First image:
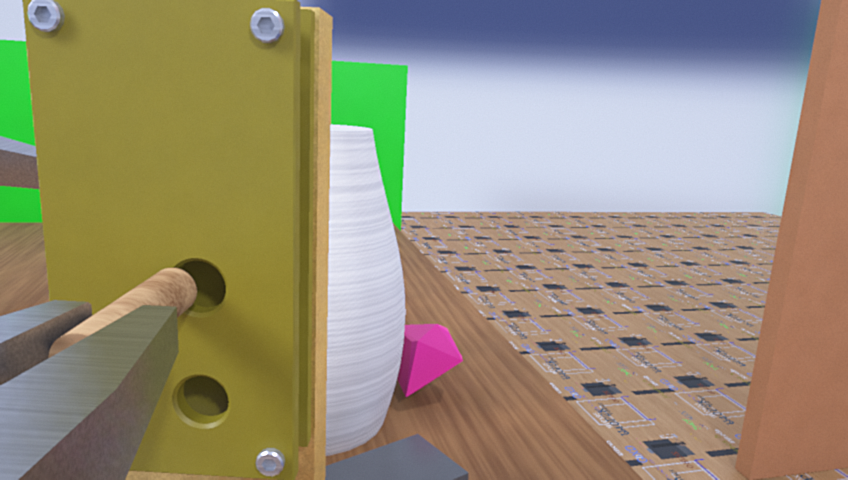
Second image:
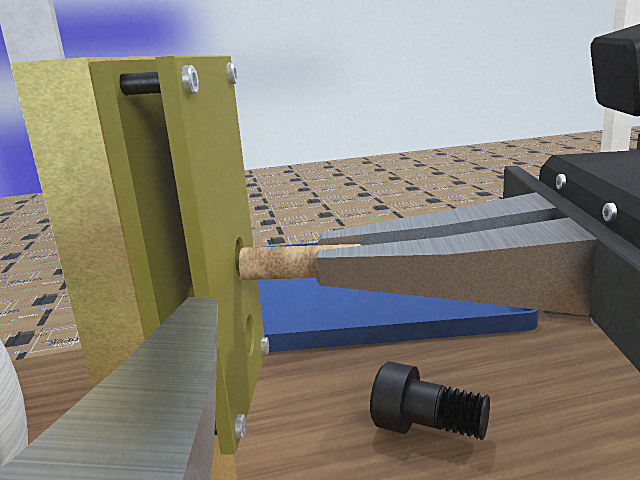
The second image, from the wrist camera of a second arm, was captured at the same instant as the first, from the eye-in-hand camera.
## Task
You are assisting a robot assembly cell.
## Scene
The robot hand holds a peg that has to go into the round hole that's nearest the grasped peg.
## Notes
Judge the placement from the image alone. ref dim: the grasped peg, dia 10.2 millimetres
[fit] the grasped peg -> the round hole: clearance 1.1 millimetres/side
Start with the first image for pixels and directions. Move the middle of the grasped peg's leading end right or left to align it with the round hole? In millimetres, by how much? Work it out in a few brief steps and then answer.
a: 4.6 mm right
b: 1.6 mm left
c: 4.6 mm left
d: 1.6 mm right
Tip at (174, 289), round hole at (197, 288)
Gap along the axis ≈ 1.7 mm
Pushed straight in, it lands at (177, 287)
Its miss has a component of 20.2 px left
Scale that way ≈ 4.41 px/mm
Offset = 20.2 / 4.41 = 4.6 mm
So: a
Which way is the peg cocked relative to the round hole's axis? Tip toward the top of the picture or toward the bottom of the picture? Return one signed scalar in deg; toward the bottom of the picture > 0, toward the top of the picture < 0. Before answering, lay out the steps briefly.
Tip at (174, 289)
10 mm back along its center line: (153, 305)
If it were straight, that would be at (153, 304)
The difference has a component of 0.8 px toward the bottom of the picture
At about 4.63 px/mm, that's 0.8 / 4.63 = 0.2 mm
Its rear end leans asin(0.2 / 10) = 1° that way, so its tip points toward the top of the picture
So: -1
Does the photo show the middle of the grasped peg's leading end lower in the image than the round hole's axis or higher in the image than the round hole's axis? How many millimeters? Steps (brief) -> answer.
Tip at (174, 289), round hole at (197, 288)
Gap along the axis ≈ 1.7 mm
Pushed straight in, it lands at (177, 287)
Its miss has a component of 0.5 px toward the top of the picture
Scale that way ≈ 4.27 px/mm
Offset = 0.5 / 4.27 = 0.1 mm
So: higher, 0.1 mm
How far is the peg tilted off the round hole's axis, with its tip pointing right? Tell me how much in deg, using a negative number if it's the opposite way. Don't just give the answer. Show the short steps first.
Tip at (174, 289)
10 mm back along its center line: (153, 305)
If it were straight, that would be at (153, 304)
The difference has a component of 0.0 px left
At about 4.79 px/mm, that's 0.0 / 4.79 = 0.0 mm
Its rear end leans asin(0.0 / 10) = 0° that way
So: 0
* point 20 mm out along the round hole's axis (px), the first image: (157, 319)
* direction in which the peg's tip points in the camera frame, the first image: [0.03, -0.24, 0.97]
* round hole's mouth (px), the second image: (240, 258)
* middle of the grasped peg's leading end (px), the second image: (242, 263)
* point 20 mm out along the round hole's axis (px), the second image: (301, 255)
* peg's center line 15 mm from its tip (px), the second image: (290, 262)
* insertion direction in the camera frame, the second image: [-1.00, 0.05, 0.07]
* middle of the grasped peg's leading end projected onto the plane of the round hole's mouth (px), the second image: (237, 264)
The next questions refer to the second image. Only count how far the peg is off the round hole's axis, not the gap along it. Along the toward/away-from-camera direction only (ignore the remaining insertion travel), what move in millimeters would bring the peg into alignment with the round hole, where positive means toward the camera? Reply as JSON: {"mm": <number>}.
{"mm": -4.2}
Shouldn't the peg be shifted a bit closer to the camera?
No
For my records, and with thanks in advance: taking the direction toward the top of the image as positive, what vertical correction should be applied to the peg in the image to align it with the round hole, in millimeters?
+1.8 mm
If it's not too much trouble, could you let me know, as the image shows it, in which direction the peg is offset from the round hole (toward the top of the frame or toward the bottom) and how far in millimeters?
Toward the bottom of the frame, 1.8 mm
